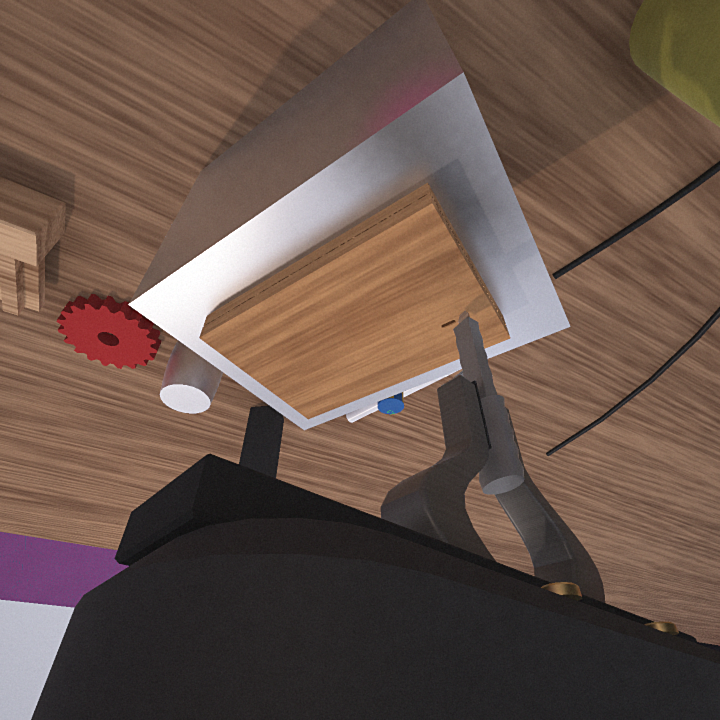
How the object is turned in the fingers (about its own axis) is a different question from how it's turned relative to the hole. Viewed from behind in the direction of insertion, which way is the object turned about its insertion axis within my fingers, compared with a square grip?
Anticlockwise
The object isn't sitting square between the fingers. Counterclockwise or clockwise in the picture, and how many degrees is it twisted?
Counterclockwise, 10°
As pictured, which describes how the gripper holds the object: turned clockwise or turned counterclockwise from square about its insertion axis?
It's held turned counterclockwise from square.
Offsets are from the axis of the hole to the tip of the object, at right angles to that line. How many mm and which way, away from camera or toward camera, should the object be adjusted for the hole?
3.1 mm away from the camera.
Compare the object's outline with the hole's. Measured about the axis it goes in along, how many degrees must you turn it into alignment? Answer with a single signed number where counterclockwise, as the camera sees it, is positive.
-23 degrees
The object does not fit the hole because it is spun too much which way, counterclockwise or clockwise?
counterclockwise
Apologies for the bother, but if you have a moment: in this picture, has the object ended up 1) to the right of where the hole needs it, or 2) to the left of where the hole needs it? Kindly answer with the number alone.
1
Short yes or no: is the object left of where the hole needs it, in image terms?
No
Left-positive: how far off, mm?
-4.5 mm
